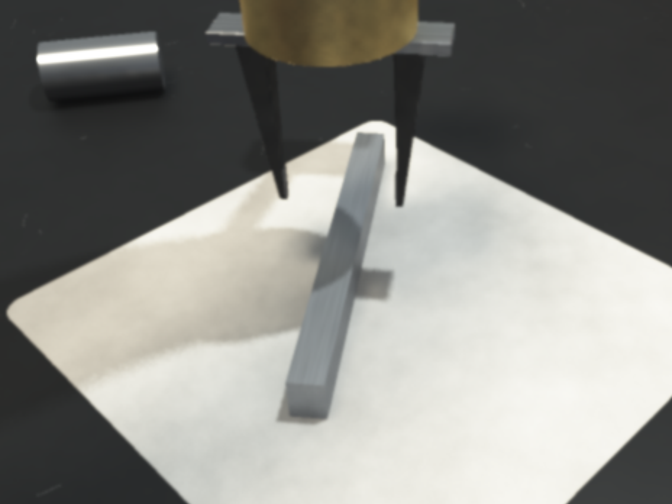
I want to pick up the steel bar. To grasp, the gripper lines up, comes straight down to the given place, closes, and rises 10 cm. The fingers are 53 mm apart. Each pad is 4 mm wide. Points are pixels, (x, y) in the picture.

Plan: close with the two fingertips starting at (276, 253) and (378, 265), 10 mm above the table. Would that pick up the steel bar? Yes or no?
Yes
